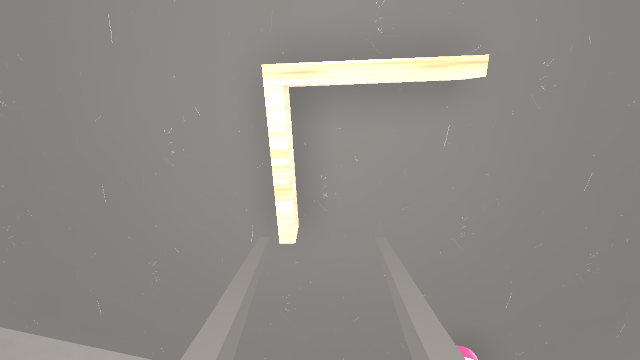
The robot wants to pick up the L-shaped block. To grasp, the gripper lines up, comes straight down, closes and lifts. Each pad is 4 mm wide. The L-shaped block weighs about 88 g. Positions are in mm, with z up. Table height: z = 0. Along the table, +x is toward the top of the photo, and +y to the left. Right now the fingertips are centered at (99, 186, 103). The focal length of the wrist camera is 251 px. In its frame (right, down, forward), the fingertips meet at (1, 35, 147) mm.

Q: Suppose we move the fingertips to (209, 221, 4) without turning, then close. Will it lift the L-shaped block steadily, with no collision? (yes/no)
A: no
